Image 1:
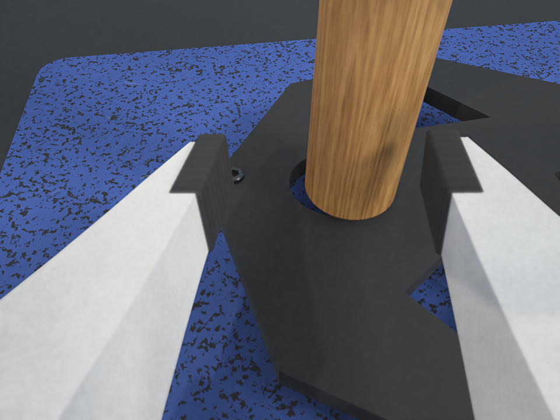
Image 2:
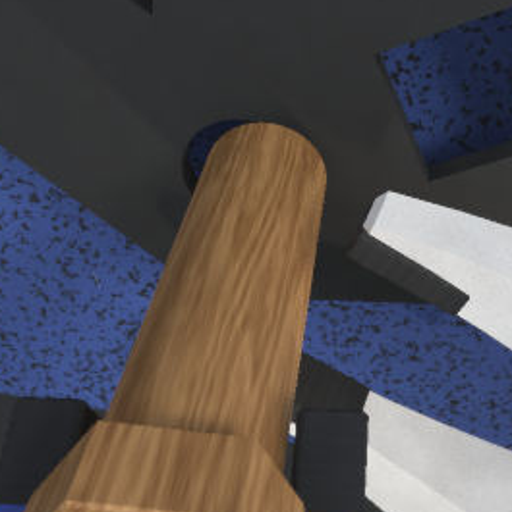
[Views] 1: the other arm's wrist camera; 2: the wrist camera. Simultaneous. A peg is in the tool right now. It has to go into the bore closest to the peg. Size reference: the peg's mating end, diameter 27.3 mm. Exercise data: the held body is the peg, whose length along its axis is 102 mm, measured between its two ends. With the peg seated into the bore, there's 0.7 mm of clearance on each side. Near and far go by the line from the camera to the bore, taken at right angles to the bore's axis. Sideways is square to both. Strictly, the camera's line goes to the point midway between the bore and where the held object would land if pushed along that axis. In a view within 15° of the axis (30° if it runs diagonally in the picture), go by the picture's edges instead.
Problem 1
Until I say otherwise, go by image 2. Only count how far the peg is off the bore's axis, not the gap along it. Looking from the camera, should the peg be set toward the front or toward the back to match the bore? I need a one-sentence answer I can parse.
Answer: It should be set toward the back.
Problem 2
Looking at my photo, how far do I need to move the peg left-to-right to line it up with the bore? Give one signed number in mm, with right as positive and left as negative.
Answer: -5.1 mm
